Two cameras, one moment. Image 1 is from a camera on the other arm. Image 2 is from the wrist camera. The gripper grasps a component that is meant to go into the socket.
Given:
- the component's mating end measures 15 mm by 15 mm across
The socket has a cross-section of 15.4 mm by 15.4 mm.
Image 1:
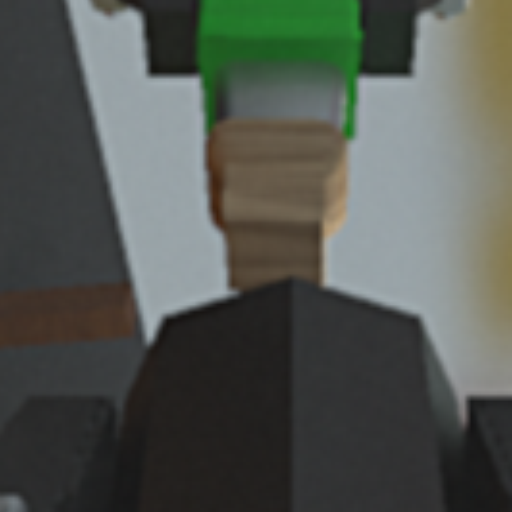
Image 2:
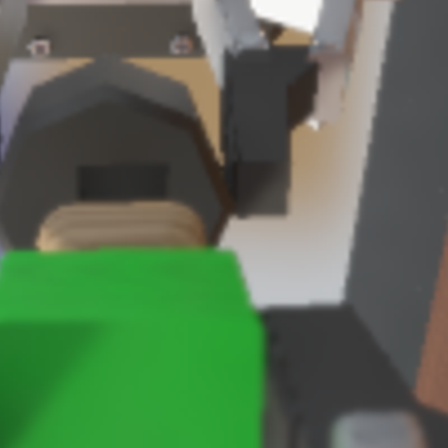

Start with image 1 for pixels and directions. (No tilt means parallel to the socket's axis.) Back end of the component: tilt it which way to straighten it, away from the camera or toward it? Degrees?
Away from the camera, 2°
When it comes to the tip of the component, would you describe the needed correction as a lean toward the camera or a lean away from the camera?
Toward
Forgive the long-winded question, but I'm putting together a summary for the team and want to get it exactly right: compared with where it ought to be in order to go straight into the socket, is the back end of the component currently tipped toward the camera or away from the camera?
Toward
